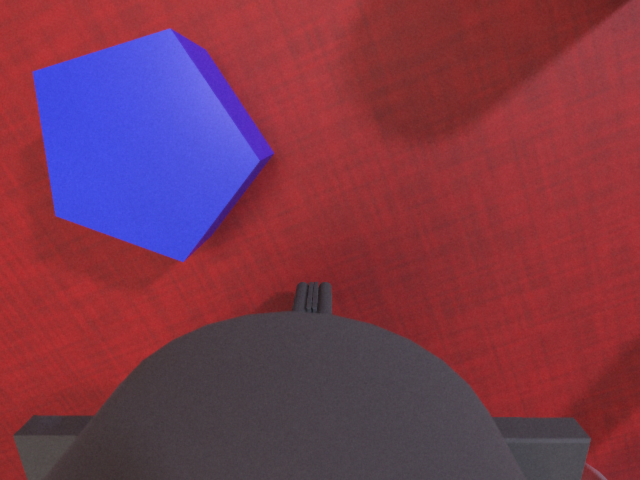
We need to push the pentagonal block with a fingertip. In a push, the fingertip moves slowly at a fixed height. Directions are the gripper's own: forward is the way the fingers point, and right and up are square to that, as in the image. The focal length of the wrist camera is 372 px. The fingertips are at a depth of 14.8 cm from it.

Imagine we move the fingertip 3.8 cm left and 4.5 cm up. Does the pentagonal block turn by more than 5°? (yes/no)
no
